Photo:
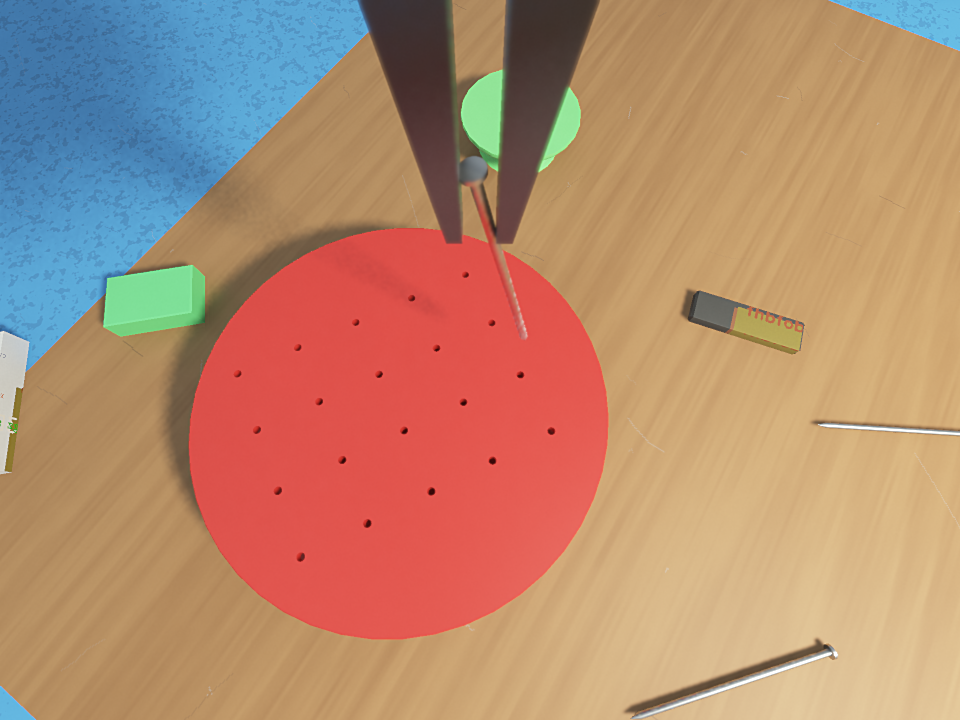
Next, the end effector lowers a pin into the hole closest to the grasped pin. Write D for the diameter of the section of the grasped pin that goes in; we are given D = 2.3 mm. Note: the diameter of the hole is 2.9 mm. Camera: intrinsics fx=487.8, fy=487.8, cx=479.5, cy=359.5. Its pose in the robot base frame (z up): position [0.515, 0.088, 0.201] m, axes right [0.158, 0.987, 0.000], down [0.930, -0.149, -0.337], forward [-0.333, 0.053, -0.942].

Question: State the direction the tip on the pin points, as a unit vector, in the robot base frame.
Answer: [0.02, 0.20, -0.98]
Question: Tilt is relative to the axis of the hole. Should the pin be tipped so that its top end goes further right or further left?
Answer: right
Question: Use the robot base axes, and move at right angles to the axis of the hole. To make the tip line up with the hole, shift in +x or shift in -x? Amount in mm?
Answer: +x, 1 mm
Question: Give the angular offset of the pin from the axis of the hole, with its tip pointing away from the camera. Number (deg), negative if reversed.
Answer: 3.4
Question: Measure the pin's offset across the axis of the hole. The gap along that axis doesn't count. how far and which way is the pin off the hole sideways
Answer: 1 mm left
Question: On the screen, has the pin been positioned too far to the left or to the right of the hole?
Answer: It has been positioned too far to the left.
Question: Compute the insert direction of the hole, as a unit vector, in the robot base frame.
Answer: [0.00, 0.00, -1.00]
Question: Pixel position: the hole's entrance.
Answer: (520, 374)
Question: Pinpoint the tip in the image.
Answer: (524, 340)
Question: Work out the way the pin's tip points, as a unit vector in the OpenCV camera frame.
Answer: [0.20, 0.32, 0.93]
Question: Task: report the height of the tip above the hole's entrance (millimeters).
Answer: 32 mm
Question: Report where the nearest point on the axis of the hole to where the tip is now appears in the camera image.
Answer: (528, 342)
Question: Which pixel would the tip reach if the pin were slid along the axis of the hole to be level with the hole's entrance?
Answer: (517, 373)
